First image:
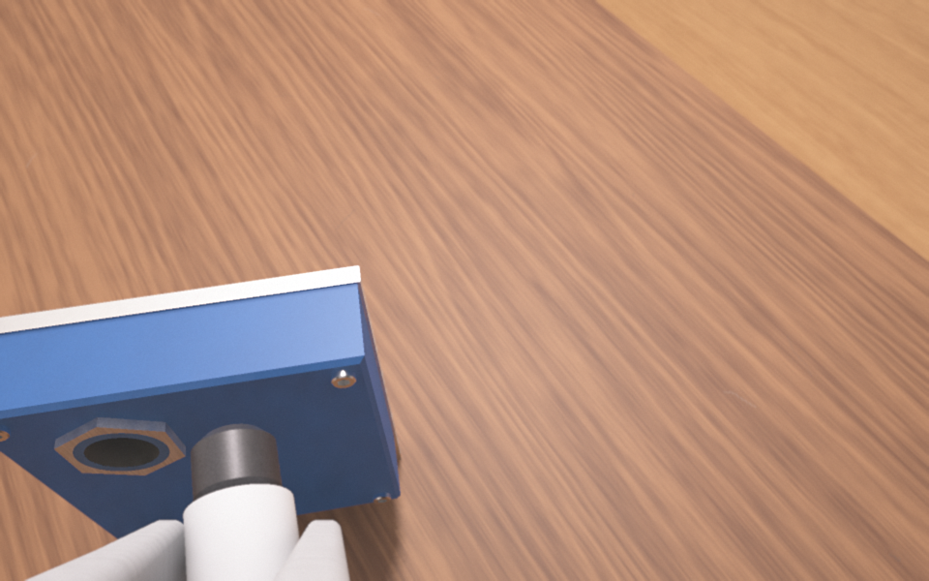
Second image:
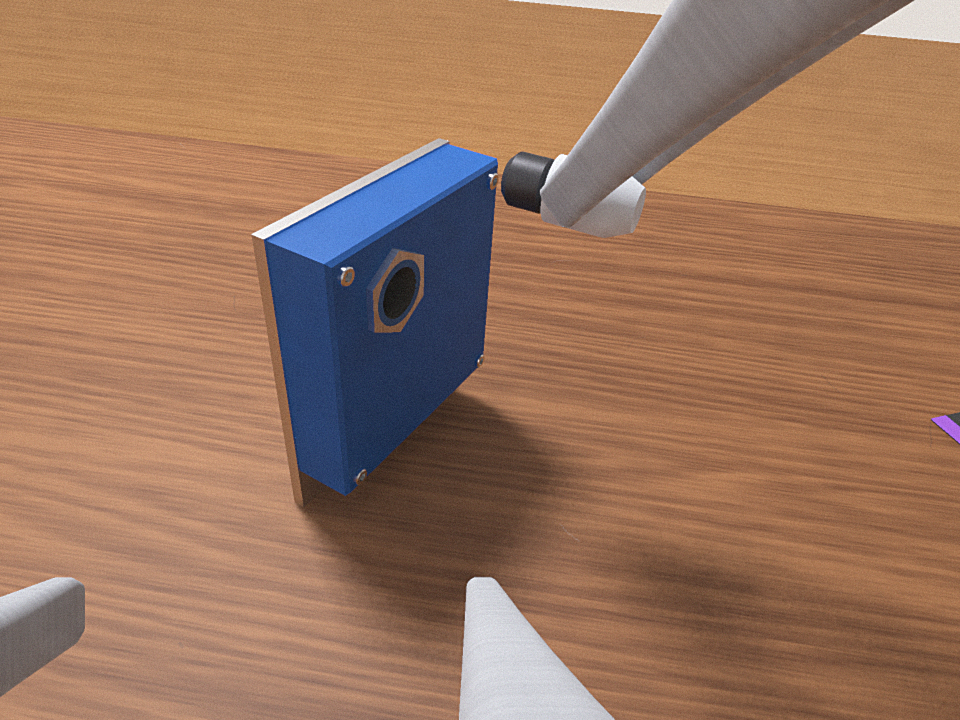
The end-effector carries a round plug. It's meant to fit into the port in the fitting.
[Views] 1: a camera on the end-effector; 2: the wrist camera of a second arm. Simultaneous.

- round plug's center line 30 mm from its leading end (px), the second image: (607, 202)
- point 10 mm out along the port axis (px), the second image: (428, 304)
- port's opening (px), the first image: (122, 452)
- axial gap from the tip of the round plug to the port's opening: 14.8 mm
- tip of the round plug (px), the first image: (233, 437)
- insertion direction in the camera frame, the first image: [-0.16, -0.80, 0.57]
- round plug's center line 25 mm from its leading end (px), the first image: (245, 568)
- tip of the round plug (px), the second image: (508, 176)
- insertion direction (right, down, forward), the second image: [-0.85, -0.36, 0.38]
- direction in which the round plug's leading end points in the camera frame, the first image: [-0.26, -0.79, 0.55]
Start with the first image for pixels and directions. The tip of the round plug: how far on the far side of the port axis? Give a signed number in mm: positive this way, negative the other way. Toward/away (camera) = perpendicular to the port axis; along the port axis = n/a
-38.0
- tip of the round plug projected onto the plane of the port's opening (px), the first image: (234, 370)
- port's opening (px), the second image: (399, 293)
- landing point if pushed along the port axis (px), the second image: (465, 163)
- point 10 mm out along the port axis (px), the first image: (117, 494)
